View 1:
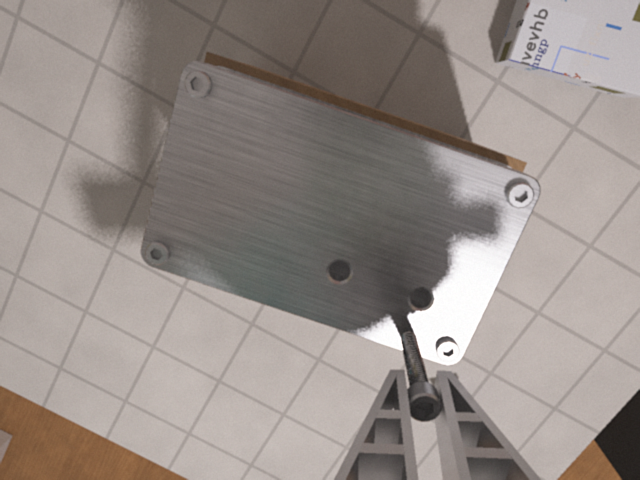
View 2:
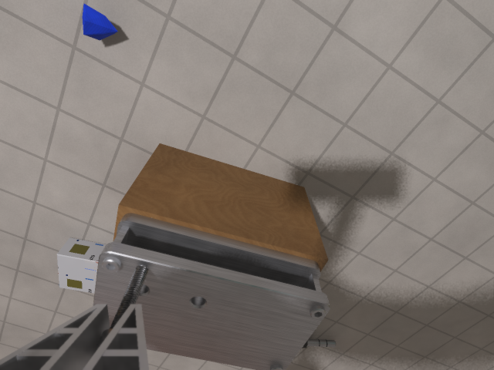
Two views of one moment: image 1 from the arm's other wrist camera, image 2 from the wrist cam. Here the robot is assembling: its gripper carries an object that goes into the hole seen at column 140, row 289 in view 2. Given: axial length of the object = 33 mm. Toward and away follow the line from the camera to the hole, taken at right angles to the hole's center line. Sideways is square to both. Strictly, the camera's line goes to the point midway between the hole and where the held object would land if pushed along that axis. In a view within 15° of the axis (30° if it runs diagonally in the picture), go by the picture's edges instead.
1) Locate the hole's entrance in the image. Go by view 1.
(421,299)
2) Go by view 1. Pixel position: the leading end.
(408,338)
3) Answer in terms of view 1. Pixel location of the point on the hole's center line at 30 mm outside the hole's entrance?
(438,352)
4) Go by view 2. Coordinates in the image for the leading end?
(142,268)
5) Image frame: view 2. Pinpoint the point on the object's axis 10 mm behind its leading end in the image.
(134,289)
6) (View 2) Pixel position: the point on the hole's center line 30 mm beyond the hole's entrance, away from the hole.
(112,363)
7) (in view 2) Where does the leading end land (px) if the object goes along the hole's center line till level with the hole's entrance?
(142,268)
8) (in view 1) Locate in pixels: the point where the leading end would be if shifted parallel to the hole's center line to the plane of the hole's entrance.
(408,338)
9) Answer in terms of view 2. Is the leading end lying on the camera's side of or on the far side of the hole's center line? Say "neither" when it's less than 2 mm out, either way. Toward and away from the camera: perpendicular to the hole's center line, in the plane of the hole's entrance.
camera's side
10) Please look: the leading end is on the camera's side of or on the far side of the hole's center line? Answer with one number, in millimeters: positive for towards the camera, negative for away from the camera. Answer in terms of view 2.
12.5
